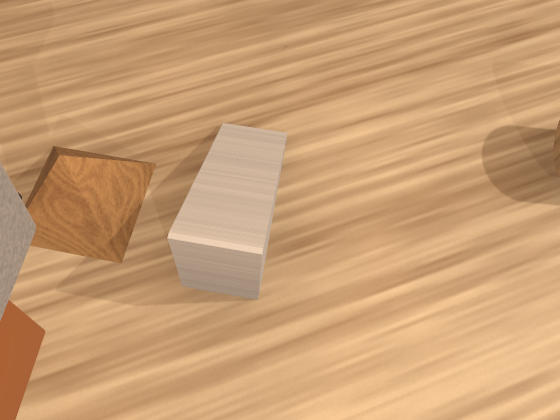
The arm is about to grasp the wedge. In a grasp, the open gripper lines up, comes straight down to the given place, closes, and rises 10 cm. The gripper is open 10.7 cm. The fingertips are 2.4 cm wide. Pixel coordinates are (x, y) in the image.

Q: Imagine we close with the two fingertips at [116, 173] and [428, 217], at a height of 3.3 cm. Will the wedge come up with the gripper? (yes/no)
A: yes
